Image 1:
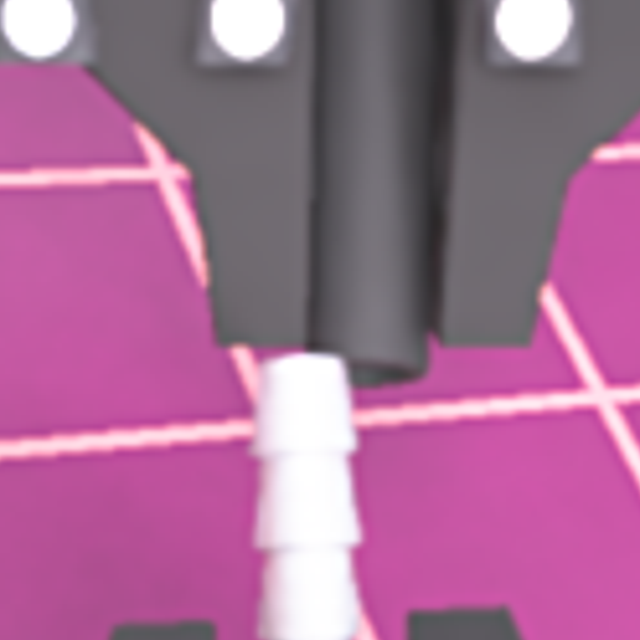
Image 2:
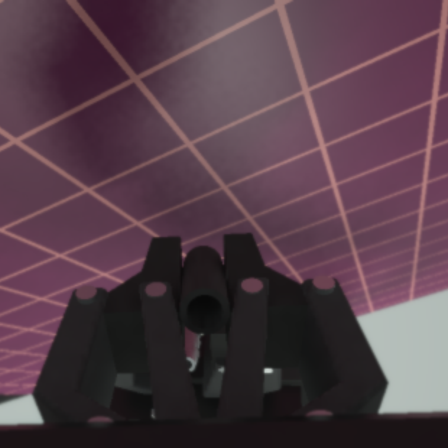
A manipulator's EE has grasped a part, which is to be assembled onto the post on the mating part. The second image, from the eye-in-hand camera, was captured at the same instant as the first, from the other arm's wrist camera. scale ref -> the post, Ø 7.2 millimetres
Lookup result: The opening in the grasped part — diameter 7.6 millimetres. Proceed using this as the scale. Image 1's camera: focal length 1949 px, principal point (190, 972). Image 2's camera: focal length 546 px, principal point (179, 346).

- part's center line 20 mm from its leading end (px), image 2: (203, 288)
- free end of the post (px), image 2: (186, 364)
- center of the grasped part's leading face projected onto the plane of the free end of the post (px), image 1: (366, 387)

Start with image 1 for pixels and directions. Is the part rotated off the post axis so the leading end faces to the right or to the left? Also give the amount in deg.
3° left

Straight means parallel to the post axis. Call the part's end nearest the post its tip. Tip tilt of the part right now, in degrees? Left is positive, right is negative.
+3°
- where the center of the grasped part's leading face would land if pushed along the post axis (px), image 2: (203, 262)
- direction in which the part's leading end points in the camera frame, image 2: [0.03, -0.42, 0.91]
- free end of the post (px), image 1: (300, 361)
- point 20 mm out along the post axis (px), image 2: (181, 407)

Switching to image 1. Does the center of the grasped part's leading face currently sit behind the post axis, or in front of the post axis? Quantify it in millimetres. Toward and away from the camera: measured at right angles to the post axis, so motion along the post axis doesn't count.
34 mm behind

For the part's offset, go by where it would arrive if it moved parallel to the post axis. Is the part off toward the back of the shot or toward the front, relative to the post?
Toward the back
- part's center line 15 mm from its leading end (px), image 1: (370, 191)
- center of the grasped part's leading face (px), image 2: (202, 264)

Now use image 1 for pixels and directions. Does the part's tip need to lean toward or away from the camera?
It needs to lean away from the camera.

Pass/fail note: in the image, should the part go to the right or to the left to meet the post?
To the left

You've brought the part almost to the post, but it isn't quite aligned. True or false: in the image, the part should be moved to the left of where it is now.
True
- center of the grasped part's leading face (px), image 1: (366, 375)

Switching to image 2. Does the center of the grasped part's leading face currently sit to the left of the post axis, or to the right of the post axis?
right

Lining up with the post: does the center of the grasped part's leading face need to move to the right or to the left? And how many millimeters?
2 mm left
